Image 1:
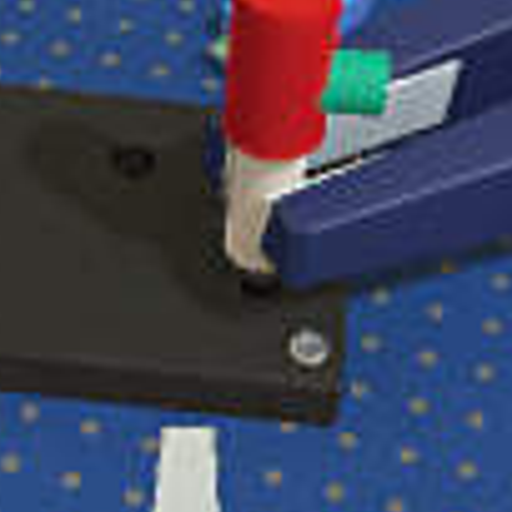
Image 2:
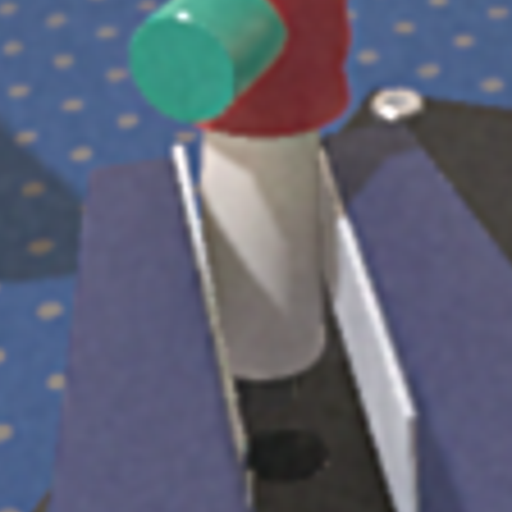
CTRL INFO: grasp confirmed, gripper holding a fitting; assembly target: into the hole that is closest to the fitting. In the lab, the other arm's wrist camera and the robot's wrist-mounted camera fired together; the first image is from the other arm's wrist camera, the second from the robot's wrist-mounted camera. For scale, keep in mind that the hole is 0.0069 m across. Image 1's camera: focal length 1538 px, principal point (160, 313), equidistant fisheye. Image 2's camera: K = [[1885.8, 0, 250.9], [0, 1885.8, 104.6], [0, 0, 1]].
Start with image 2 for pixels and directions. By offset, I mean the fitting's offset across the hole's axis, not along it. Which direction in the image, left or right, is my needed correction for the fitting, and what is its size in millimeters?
Right, 1.6 mm

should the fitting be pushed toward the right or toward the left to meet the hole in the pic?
toward the right

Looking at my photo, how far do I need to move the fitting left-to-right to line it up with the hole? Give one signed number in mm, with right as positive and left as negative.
+1.6 mm

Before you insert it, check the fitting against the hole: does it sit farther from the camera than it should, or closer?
Farther

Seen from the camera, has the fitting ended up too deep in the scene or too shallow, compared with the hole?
Too deep

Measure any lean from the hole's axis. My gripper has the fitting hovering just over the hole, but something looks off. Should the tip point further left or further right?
Further right.

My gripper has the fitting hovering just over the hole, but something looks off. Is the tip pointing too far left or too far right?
Too far left.
